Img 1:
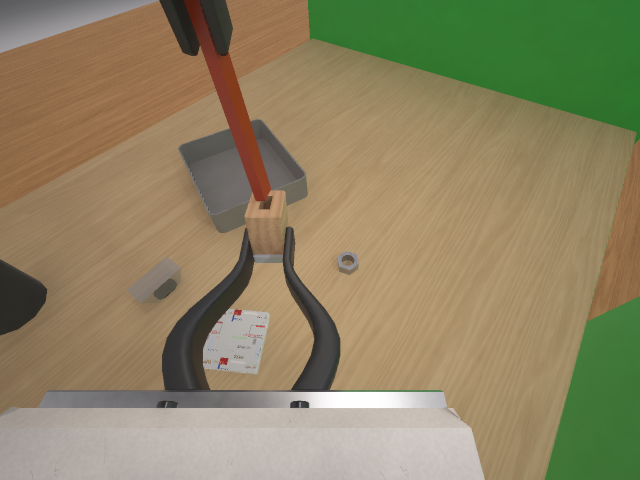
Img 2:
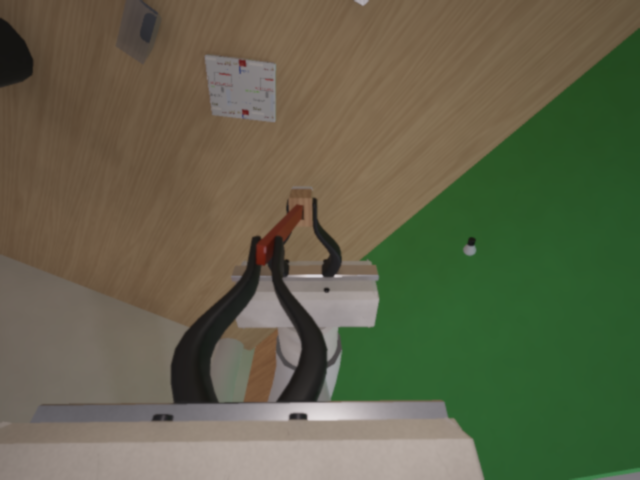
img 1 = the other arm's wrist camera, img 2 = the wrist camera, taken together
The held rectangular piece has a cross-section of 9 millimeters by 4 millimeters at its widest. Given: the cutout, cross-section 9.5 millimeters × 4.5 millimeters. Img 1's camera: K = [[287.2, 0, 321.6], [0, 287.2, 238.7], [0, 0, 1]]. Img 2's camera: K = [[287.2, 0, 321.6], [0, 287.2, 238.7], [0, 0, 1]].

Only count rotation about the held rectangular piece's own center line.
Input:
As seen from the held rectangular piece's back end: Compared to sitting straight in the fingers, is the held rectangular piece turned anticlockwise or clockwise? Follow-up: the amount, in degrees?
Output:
Clockwise, 7.7 deg
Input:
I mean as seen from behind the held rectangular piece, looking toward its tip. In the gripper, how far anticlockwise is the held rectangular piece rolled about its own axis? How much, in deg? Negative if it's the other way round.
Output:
-7.7
